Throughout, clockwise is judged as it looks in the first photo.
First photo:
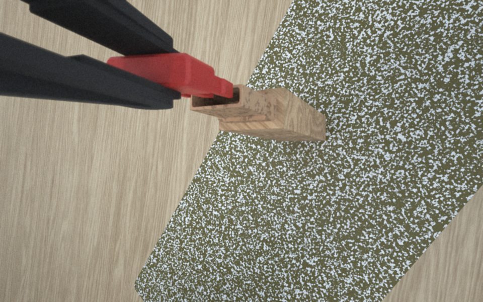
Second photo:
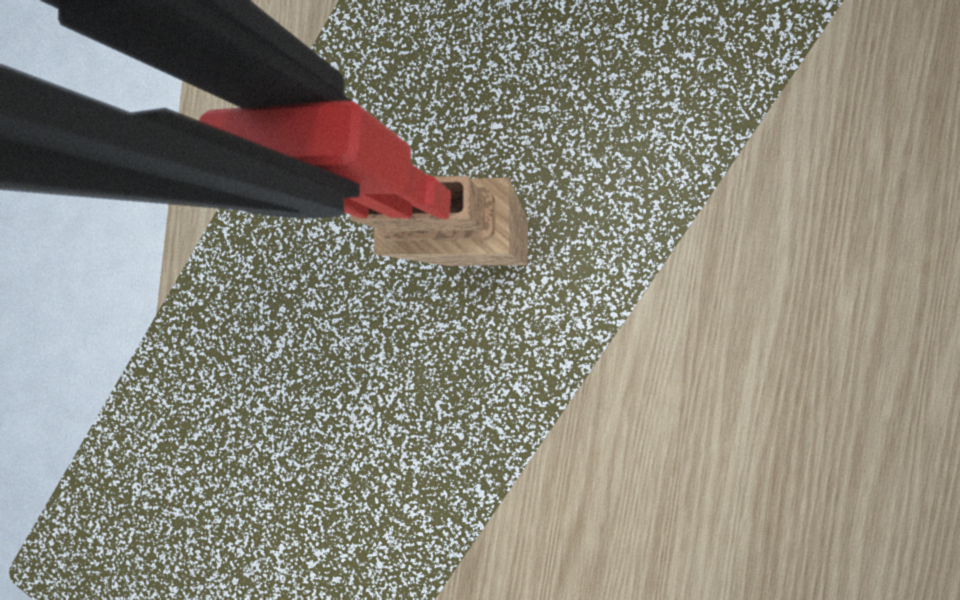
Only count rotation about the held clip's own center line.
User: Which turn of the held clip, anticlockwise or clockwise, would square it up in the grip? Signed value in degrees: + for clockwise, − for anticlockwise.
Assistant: -3

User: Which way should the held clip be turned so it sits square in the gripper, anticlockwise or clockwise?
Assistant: anticlockwise
